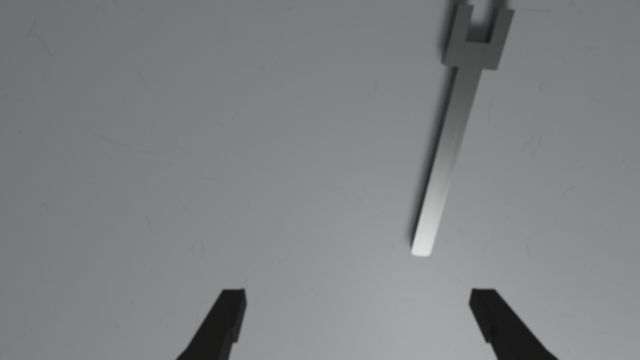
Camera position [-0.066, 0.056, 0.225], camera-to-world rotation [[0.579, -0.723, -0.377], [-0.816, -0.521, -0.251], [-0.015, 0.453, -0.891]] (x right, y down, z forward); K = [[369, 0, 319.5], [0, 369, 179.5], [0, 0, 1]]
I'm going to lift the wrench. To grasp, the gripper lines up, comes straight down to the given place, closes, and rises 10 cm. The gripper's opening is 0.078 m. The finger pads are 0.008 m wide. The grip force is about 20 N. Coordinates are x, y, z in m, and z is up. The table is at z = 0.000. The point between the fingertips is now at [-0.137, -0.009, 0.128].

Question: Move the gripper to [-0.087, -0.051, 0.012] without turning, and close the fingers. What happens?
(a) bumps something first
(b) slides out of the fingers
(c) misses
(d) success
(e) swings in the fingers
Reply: c

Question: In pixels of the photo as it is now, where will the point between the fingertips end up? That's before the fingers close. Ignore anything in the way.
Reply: [447, 137]

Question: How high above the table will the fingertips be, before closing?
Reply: 0.012 m

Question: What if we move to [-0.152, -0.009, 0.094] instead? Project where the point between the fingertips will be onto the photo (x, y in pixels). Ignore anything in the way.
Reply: [331, 260]

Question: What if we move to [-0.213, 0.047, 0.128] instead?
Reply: [122, 350]

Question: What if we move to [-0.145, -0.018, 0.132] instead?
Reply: [362, 328]

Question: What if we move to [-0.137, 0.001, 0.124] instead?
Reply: [335, 275]

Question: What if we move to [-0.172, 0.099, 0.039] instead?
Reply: [142, 121]

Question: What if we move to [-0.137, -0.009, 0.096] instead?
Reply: [351, 240]

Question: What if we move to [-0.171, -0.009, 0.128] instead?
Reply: [302, 349]
